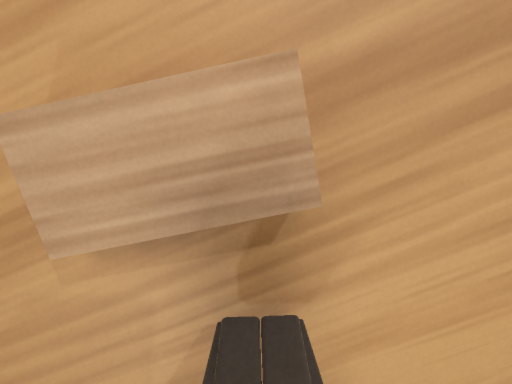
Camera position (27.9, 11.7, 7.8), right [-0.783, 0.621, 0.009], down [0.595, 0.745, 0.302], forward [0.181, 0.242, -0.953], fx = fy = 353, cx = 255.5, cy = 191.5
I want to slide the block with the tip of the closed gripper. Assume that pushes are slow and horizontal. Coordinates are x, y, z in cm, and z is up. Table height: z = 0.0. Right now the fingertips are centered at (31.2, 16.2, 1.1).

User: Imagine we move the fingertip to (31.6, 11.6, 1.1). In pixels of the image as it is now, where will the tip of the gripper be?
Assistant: (107, 200)

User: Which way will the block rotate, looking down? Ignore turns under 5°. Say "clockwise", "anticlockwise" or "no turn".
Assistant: clockwise
